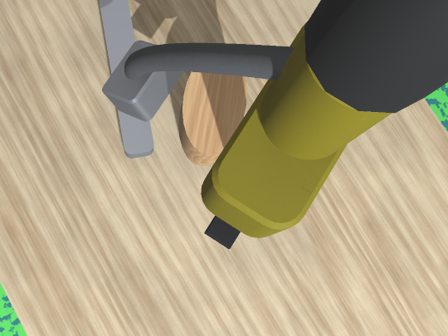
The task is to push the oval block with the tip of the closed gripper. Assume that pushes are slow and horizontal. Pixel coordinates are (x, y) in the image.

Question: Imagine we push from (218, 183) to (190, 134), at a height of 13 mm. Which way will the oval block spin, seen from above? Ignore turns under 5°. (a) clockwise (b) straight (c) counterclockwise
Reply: a
